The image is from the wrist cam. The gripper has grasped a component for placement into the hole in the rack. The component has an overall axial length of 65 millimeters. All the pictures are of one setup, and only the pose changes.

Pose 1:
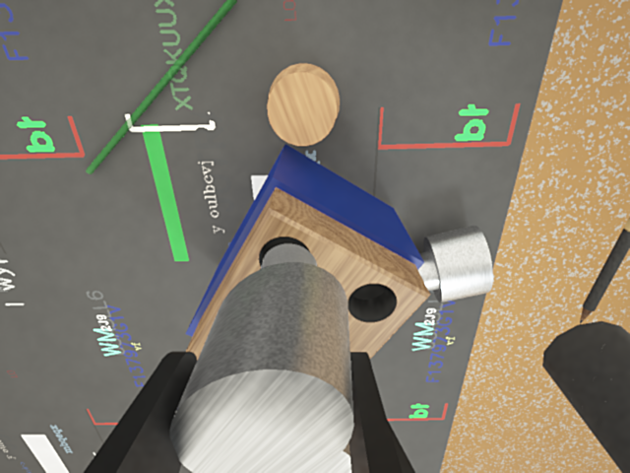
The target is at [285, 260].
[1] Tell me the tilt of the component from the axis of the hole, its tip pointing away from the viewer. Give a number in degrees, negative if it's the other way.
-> -5

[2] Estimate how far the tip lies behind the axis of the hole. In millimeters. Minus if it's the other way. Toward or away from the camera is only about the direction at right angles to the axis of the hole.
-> -3.8
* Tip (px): [290, 265]
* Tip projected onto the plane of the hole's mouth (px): [291, 253]

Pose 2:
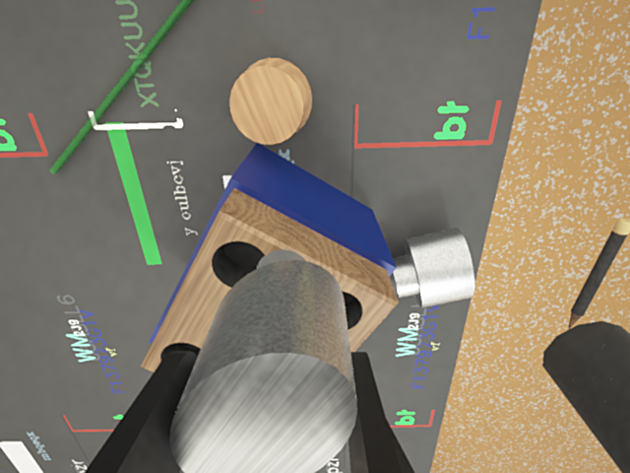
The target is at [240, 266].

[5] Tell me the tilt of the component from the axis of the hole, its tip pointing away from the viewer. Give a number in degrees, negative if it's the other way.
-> 0
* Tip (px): [283, 272]
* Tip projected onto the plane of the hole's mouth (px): [284, 271]

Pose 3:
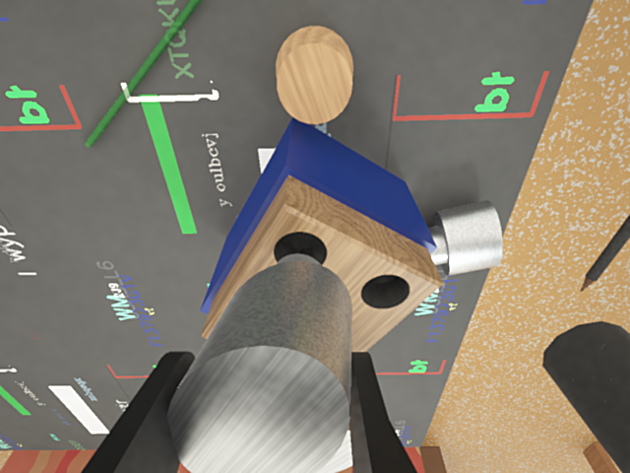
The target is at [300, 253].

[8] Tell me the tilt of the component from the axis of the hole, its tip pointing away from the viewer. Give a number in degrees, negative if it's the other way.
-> 11

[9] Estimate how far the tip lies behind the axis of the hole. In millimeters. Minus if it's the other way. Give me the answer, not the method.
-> 3.2
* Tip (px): [299, 276]
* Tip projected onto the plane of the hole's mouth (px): [300, 259]

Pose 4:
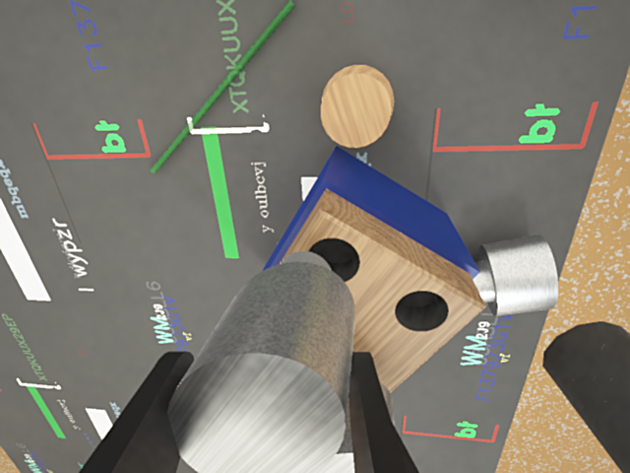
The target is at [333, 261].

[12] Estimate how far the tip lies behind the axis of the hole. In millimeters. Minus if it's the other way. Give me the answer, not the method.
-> 1.9
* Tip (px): [305, 273]
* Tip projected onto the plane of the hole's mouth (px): [309, 260]

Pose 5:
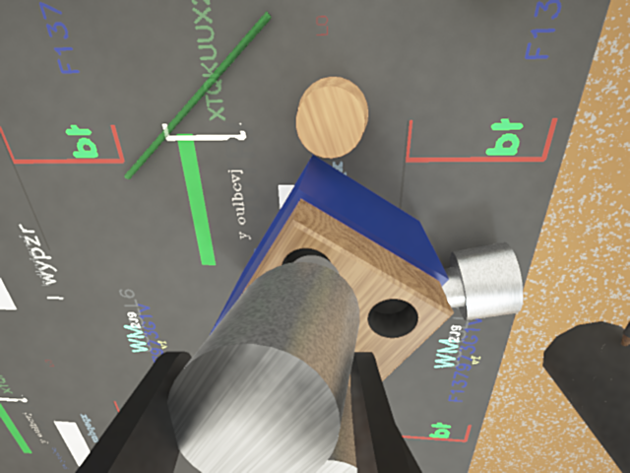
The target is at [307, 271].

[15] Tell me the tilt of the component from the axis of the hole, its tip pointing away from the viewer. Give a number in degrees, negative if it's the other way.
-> 1

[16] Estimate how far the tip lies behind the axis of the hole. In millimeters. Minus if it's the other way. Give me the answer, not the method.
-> -3.5
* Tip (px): [315, 278]
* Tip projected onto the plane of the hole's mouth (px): [317, 265]
